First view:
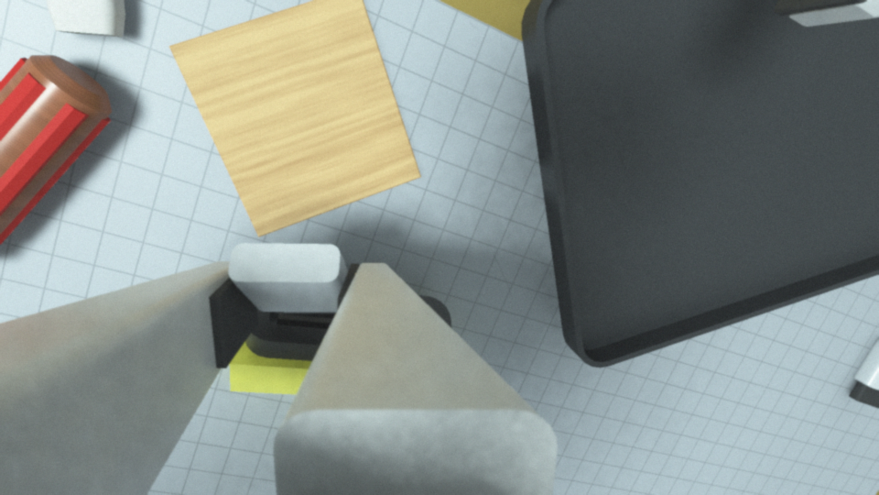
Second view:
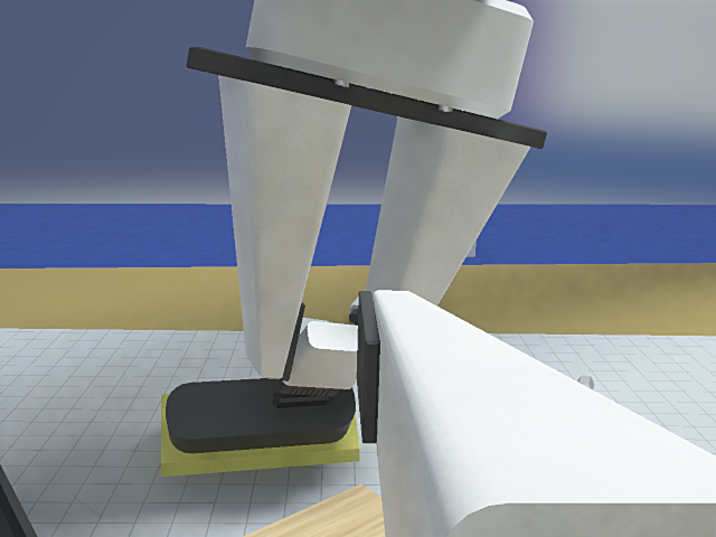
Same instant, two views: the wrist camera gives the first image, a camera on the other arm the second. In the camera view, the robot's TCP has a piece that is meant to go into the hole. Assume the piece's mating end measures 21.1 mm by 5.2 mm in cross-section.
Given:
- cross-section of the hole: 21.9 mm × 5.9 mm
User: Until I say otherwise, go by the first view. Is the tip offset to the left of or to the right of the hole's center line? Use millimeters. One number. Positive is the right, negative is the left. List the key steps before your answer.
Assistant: Tip at [311, 305], hole at [307, 317]
Gap along the axis ≈ 9.8 mm
Pushed straight in, it lands at [307, 317]
Its miss has a component of 0.3 px to the right
Scale that way ≈ 3.38 px/mm
Offset = 0.3 / 3.38 = 0.1 mm
Answer: 0.1
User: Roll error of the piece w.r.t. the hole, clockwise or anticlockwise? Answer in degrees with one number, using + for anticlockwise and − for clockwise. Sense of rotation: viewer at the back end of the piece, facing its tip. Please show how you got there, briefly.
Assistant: Across its tip, its midline runs from [274, 305] to [348, 305]
Matched to the hole, that would run from [274, 305] to [348, 305]
So it's rolled about 0°
Answer: 0
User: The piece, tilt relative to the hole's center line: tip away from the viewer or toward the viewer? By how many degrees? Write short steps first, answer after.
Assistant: Tip at [311, 305]
30 mm back along its center line: [288, 268]
If it were straight, that would be at [325, 258]
The difference has a component of 17.2 px toward the viewer
At about 3.78 px/mm, that's 17.2 / 3.78 = 4.6 mm
Its back end leans asin(4.6 / 30) = 9° that way, so its tip points away from the viewer
Answer: Away, 9°
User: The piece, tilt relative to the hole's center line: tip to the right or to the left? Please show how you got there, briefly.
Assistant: Tip at [311, 305]
30 mm back along its center line: [288, 268]
If it were straight, that would be at [325, 258]
The difference has a component of 32.8 px to the left
At about 4.32 px/mm, that's 32.8 / 4.32 = 7.6 mm
Its back end leans asin(7.6 / 30) = 15° that way, so its tip points to the right
Answer: Right
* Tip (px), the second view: [306, 388]
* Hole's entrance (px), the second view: [303, 398]
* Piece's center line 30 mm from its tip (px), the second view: [341, 343]
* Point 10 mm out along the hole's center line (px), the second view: [306, 387]
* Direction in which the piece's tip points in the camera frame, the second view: [-0.40, 0.57, 0.71]
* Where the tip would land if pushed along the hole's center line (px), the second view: [303, 398]
